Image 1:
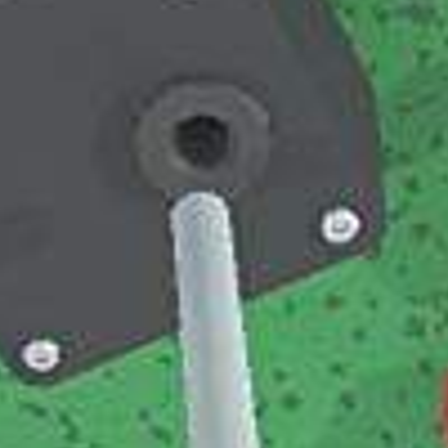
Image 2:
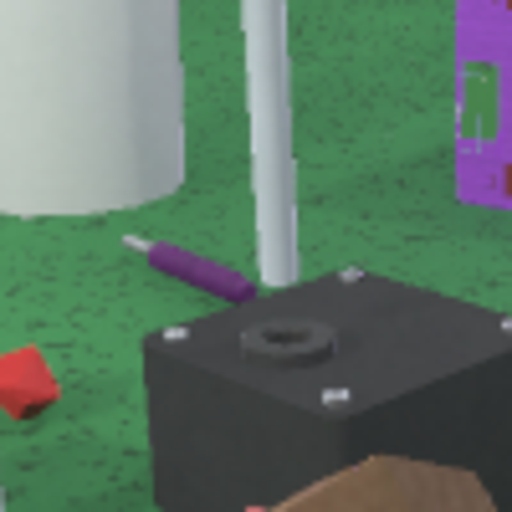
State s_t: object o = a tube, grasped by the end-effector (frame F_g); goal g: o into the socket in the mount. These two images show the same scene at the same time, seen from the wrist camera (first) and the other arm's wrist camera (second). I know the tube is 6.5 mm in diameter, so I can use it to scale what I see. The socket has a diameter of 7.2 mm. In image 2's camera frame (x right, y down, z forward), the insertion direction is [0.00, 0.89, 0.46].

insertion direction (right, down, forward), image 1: [-0.01, -0.65, 0.76]
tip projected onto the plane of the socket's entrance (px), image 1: (201, 178)
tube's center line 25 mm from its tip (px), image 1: (210, 315)
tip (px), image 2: (280, 277)
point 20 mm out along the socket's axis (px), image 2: (284, 219)
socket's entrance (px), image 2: (288, 334)
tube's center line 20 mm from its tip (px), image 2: (273, 166)
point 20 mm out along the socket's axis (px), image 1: (199, 238)
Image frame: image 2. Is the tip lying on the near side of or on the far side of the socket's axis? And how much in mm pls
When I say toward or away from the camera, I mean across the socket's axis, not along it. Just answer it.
5 mm to the far side
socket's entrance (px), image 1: (202, 144)
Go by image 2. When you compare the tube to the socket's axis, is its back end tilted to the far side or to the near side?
near side
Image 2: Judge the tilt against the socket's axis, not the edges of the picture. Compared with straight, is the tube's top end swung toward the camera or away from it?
The top end is swung toward the camera.
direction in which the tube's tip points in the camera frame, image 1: [-0.07, -0.54, 0.84]
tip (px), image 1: (200, 217)
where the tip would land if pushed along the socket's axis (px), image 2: (281, 325)
